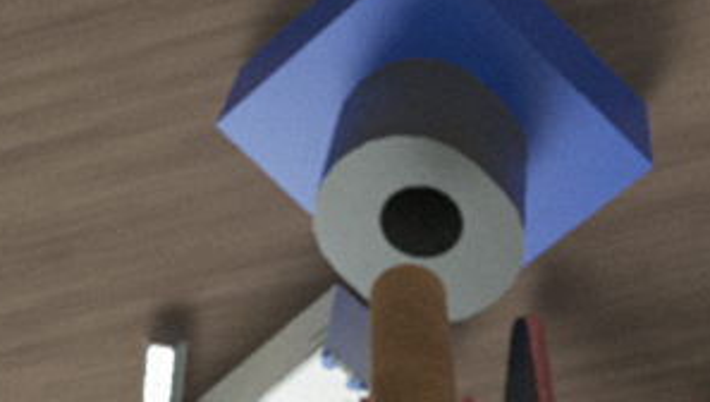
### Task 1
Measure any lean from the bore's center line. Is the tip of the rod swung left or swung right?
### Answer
It's swung left.
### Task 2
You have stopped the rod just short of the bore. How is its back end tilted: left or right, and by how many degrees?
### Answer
Right, 6°
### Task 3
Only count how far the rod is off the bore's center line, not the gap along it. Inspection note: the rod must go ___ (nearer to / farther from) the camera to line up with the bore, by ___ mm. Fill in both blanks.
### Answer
Nearer to, 1 mm
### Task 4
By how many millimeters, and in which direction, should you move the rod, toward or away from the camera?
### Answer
1 mm toward the camera
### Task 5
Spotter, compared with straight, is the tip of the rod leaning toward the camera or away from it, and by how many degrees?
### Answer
Away from the camera, 7°
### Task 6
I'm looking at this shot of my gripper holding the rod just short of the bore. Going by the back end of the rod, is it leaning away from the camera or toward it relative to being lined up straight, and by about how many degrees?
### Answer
Toward the camera, 7°
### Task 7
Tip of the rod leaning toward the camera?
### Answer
No
